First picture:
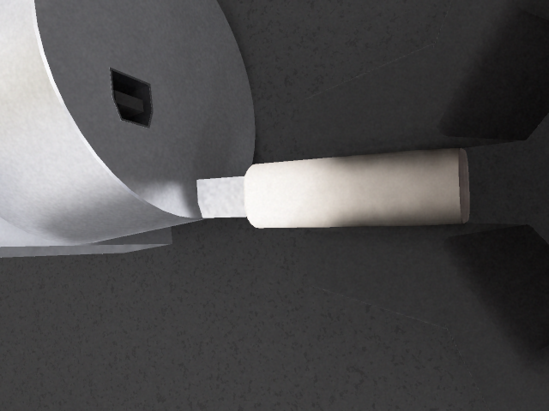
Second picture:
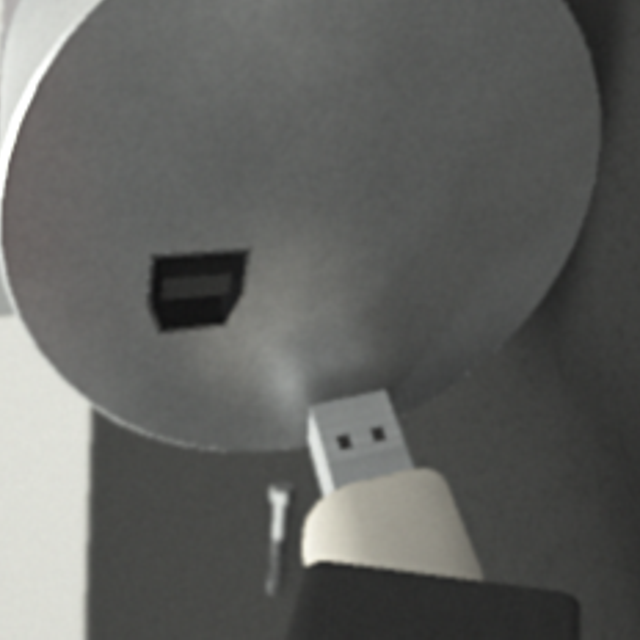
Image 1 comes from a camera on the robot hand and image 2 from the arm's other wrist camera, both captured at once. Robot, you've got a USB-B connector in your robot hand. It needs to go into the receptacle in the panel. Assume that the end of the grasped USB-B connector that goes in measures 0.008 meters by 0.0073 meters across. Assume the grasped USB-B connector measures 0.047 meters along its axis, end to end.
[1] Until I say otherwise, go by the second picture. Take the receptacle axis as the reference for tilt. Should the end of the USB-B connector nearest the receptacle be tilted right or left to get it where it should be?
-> left
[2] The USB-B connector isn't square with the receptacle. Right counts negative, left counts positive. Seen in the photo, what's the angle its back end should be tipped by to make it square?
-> -3°
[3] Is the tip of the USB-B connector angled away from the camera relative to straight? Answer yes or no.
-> no
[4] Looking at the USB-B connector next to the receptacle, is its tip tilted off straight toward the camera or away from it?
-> Its tip is tilted off toward the camera.
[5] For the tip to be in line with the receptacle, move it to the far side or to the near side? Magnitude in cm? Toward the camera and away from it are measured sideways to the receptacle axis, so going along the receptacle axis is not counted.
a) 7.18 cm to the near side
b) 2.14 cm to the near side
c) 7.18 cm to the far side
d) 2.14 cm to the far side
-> b
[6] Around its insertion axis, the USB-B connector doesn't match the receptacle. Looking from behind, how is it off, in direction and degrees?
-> Counter-clockwise by 6°
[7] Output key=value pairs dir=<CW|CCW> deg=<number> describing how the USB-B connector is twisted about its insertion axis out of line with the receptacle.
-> dir=CCW deg=6
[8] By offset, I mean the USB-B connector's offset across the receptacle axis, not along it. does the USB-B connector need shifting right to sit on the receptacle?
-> no
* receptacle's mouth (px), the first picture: [133, 100]
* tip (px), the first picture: [209, 198]
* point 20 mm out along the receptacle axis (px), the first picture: [230, 62]
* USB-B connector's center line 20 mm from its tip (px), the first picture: [302, 193]
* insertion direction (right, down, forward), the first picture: [-0.87, 0.18, 0.45]
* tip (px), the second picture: [345, 421]
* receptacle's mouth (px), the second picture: [197, 291]
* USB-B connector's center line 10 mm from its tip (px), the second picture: [369, 498]
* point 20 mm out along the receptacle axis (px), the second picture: [233, 422]
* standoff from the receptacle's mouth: 0.17 cm
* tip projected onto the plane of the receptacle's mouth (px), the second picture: [341, 411]
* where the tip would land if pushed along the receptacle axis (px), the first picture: [202, 200]
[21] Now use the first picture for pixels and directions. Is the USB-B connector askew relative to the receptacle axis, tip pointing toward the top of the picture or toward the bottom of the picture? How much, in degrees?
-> 8° up
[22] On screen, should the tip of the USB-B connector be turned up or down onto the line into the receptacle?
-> down
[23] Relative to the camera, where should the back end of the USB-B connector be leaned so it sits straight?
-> Away from the camera
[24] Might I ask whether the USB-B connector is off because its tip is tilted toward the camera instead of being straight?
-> No
